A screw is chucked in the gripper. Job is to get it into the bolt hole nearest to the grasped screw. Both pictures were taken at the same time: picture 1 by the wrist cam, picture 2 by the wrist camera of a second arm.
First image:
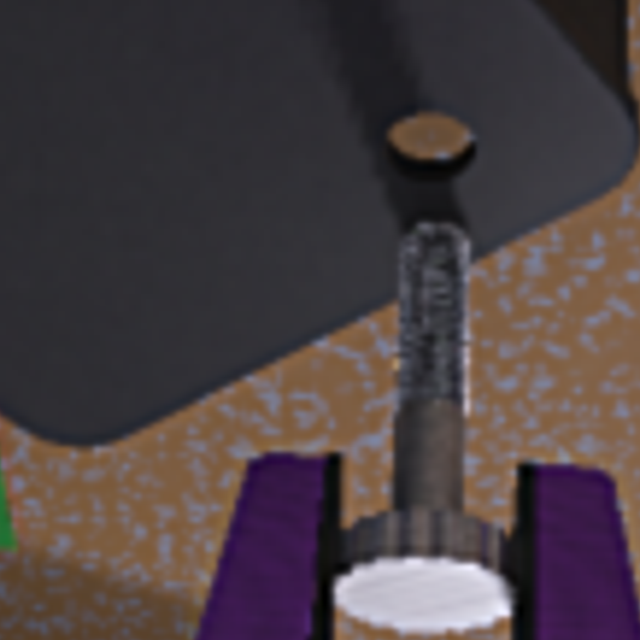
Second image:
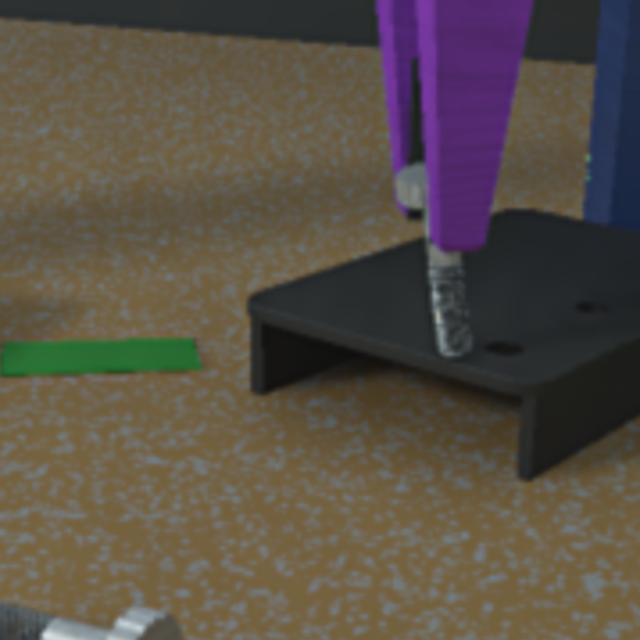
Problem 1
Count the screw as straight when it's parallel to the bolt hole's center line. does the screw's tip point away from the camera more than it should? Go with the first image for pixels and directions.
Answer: no
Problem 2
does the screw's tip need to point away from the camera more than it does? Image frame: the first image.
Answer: yes
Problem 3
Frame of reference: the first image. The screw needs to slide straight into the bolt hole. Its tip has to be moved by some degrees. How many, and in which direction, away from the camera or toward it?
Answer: 9 degrees, away from the camera.
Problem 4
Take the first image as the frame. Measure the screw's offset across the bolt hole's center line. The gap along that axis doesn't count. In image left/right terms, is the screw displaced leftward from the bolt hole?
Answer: No
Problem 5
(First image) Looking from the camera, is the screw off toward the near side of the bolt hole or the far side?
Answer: Far side
